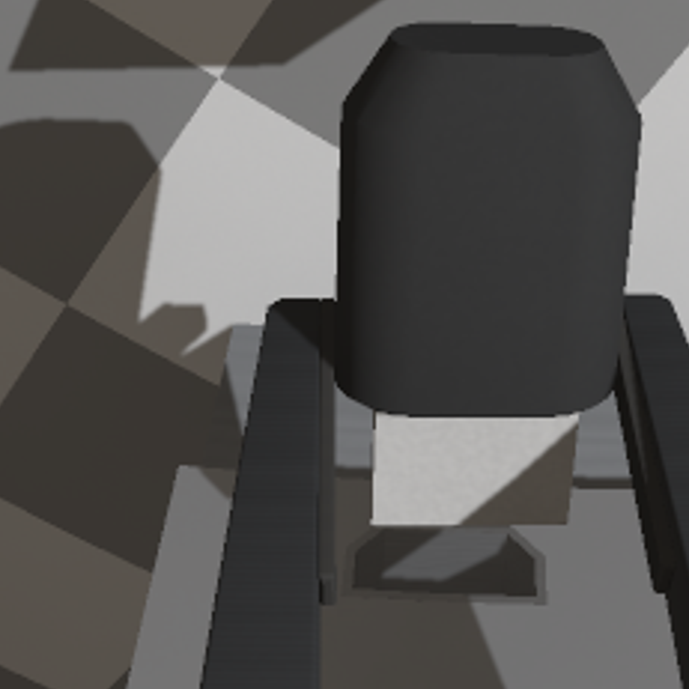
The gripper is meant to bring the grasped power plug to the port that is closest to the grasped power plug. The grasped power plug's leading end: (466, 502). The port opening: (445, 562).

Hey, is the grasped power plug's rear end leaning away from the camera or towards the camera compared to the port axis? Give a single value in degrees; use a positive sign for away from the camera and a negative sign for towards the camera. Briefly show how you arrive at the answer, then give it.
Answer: Leading end at (466, 502)
30 mm back along its center line: (487, 197)
If it were straight, that would be at (486, 236)
The difference has a component of 45.6 px away from the camera
At about 7.19 px/mm, that's 45.6 / 7.19 = 6.3 mm
Its rear end leans asin(6.3 / 30) = 12° that way, so its leading end points towards the camera
Answer: +12

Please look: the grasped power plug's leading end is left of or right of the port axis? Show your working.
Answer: Leading end at (466, 502), port at (445, 562)
Gap along the axis ≈ 12.0 mm
Pushed straight in, it lands at (459, 586)
Its miss has a component of 16.1 px right
Scale that way ≈ 10.45 px/mm
Offset = 16.1 / 10.45 = 1.5 mm
Answer: Right

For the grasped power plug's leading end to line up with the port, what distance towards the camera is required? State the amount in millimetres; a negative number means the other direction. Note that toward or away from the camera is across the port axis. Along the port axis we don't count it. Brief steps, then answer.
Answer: Leading end at (466, 502), port at (445, 562)
Gap along the axis ≈ 12.0 mm
Pushed straight in, it lands at (459, 586)
Its miss has a component of 23.2 px towards the camera
Scale that way ≈ 7.7 px/mm
Offset = 23.2 / 7.7 = 3.0 mm
Answer: -3.0
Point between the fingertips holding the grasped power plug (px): (469, 310)
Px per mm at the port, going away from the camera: 7.6
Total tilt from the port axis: 12°
